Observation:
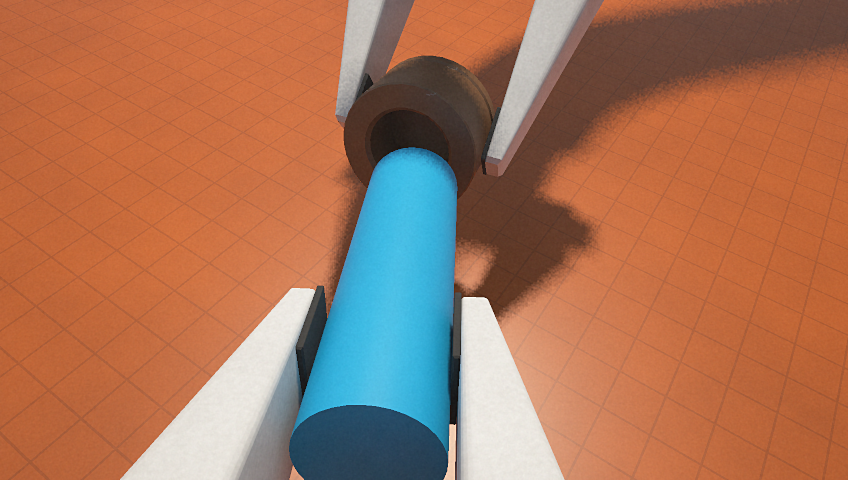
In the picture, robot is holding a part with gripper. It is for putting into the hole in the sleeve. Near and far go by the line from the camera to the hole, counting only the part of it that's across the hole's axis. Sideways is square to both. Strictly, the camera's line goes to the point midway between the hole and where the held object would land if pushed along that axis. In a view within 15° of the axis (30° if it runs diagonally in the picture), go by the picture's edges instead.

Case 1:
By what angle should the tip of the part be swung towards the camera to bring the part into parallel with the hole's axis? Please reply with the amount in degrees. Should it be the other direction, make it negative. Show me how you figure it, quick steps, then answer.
Tip at x=413, y=187
50 mm back along its center line: x=391, y=319
If it were straight, that would be at x=322, y=317
The difference has a component of 31.7 px towards the camera
At about 3.69 px/mm, that's 31.7 / 3.69 = 8.6 mm
Its rear end leans asin(8.6 / 50) = 10° that way, so its tip points away from the camera
So: 10
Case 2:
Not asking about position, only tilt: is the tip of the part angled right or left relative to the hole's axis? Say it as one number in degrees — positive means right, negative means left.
-11
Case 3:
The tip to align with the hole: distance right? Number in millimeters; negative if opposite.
-6.8
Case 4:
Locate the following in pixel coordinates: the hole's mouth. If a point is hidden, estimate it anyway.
x=407, y=151
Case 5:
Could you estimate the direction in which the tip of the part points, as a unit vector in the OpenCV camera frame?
[0.07, -0.54, 0.84]
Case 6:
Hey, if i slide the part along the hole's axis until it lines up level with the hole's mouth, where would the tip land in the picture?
x=427, y=168
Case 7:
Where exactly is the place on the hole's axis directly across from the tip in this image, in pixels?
x=392, y=170
